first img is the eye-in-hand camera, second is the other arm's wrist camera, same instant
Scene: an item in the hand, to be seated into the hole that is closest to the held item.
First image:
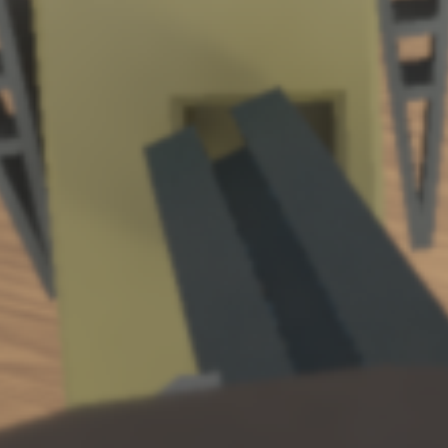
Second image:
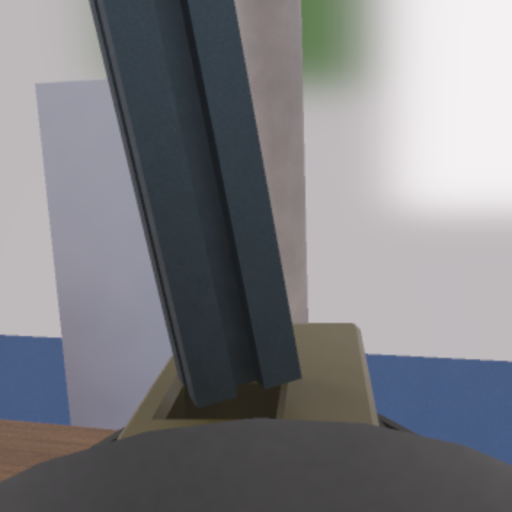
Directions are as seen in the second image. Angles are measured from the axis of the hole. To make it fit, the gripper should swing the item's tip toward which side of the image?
Left
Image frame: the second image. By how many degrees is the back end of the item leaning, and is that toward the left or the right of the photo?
9°, toward the left.
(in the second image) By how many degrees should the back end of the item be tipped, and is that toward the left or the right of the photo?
9°, toward the right.
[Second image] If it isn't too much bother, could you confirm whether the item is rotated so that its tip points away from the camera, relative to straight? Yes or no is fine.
No
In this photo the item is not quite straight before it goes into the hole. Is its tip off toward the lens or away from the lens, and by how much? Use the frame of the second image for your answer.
Toward the lens, 2°
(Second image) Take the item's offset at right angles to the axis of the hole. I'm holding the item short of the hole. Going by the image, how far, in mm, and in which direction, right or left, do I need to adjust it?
2.4 mm, left
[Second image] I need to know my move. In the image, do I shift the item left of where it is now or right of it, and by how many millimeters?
Left of it, 2.4 mm
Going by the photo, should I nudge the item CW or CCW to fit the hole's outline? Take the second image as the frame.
Nudge it 21° CW.
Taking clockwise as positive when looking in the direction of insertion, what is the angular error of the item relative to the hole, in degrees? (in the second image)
-21°
